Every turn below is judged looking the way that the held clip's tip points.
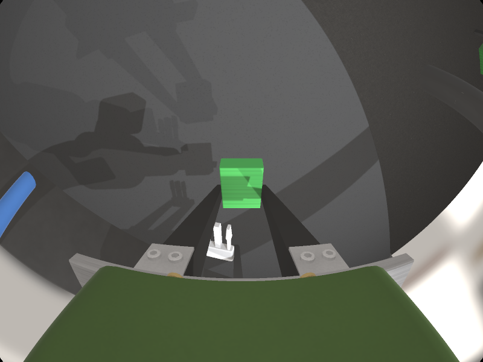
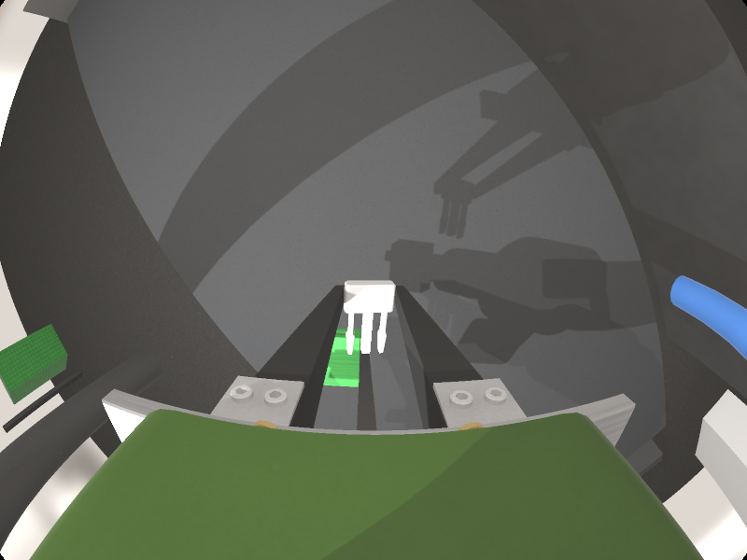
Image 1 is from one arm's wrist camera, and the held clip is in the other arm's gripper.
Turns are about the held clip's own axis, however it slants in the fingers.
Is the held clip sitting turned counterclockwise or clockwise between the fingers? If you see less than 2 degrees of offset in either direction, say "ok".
counterclockwise
